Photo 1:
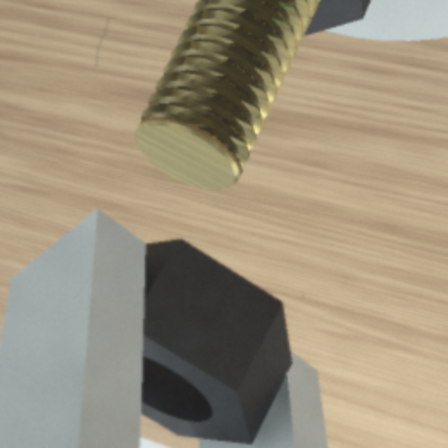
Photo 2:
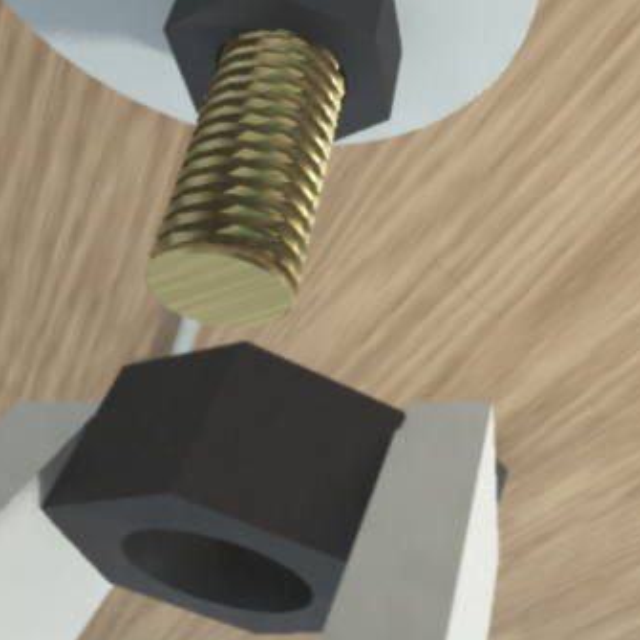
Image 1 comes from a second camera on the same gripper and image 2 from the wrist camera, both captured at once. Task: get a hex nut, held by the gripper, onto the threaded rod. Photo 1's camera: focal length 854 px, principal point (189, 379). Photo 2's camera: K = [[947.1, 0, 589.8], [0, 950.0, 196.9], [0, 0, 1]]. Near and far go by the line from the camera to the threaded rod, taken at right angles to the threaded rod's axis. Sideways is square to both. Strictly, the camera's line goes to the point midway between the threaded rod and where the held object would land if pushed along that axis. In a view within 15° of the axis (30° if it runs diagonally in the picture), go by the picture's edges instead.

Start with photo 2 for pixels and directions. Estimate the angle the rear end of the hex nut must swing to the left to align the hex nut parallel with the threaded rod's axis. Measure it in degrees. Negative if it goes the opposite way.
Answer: -10.1
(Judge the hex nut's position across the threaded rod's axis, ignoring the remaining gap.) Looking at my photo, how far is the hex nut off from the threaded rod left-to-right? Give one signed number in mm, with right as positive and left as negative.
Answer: +10.9 mm
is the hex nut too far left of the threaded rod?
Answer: no
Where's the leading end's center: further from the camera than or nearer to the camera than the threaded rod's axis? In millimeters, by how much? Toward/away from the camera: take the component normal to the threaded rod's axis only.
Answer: 8.0 mm nearer
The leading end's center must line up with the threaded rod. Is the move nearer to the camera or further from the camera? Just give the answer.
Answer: further
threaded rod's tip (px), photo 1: (185, 159)
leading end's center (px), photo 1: (202, 305)
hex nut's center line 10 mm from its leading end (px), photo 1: (175, 352)
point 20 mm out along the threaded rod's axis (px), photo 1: (137, 261)
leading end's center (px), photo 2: (279, 429)
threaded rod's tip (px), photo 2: (219, 292)
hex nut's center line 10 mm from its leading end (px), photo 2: (245, 510)
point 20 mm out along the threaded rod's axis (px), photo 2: (179, 433)
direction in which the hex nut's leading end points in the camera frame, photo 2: [0.16, -0.72, 0.68]
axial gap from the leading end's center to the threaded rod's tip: 20.9 mm
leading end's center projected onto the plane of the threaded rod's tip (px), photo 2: (312, 278)
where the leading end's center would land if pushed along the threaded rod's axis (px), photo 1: (248, 200)
